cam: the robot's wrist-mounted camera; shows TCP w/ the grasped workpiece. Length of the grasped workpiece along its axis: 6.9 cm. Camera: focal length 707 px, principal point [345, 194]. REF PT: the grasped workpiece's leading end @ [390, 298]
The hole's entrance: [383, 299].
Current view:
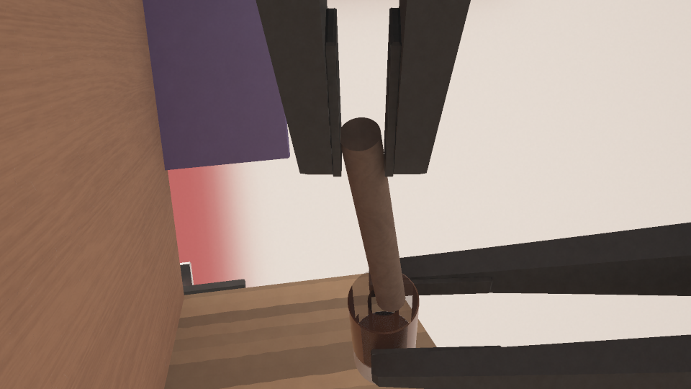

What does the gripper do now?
Tilt the grasped workpiece's rear end 5° to the right, pivoting on its leading end. Shift the grasped workpiece 1.9 mm to the left. Then push it straight in.

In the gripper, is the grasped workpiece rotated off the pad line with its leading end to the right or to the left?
Right

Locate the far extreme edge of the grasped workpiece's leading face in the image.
[390, 285]

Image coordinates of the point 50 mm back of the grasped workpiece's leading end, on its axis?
[370, 192]

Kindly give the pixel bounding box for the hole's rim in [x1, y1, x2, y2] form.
[367, 285, 399, 314]

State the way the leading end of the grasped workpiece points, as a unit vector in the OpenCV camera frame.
[0.13, 0.54, 0.83]

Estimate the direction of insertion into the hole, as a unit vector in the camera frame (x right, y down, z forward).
[0.05, 0.54, 0.84]

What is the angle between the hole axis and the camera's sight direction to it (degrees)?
24°

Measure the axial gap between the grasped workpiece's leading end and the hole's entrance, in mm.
0.5 mm

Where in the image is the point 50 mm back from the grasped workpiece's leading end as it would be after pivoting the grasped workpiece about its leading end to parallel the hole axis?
[391, 192]

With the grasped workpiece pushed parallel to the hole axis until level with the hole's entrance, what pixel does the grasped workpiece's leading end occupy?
[390, 299]
